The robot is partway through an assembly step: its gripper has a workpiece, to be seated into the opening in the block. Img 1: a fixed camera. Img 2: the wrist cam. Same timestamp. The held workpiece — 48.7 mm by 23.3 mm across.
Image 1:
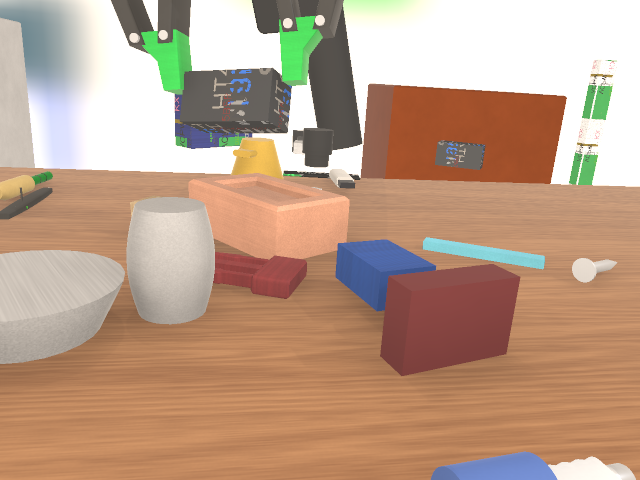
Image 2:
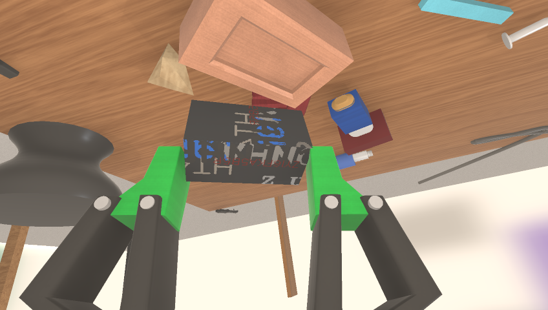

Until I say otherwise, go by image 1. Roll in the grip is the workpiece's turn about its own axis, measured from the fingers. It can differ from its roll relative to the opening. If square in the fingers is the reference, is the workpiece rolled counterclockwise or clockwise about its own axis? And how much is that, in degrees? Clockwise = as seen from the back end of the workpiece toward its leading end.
Clockwise, 11°
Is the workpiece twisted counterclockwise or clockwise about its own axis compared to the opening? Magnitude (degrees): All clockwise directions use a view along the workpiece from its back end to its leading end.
Counterclockwise, 25°
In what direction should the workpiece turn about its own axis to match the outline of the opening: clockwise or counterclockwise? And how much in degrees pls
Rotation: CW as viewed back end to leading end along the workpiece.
Clockwise, 25°
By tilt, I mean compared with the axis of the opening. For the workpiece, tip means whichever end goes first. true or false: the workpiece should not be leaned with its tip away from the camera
false
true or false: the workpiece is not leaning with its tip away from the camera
true
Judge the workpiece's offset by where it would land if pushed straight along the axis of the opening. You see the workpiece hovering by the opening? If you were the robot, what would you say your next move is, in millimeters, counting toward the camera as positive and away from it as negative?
-1.1 mm
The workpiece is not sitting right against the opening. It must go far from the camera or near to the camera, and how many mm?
Far from the camera, by 1.1 mm.
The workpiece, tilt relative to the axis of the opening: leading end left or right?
Left
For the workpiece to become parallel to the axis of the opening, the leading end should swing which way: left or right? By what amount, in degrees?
Right, 4°
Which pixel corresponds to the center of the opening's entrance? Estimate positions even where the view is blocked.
(266,187)
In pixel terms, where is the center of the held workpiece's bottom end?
(234,127)
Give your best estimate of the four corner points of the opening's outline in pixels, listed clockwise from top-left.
(218,181), (256,177), (318,194), (278,200)
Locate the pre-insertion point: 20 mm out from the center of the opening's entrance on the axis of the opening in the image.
(267,149)
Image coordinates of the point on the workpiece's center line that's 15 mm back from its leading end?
(236,98)
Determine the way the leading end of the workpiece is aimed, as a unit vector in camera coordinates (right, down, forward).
[-0.09, 1.00, -0.03]
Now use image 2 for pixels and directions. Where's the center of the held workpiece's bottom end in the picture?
(246,126)
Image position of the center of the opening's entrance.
(272,66)
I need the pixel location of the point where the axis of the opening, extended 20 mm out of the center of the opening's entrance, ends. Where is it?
(277,97)
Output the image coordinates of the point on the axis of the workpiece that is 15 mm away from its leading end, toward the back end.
(247,147)
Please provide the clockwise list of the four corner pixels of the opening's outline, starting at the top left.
(242,22), (325,69), (292,96), (213,62)
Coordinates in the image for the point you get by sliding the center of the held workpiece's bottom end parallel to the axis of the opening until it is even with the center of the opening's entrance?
(241,76)
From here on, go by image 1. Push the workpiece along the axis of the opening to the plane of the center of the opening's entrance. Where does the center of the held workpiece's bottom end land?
(233,187)
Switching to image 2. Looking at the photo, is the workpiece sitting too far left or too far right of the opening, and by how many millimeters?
Too far left, 16.6 mm
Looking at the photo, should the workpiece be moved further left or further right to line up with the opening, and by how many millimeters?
Further right, 16.6 mm
